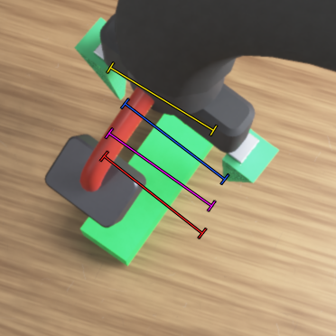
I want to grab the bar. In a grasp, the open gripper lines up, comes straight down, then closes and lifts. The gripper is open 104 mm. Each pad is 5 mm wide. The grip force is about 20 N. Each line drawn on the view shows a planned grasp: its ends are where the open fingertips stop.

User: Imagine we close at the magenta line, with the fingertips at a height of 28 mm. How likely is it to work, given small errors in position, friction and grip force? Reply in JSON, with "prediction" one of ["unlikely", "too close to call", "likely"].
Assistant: {"prediction": "likely"}
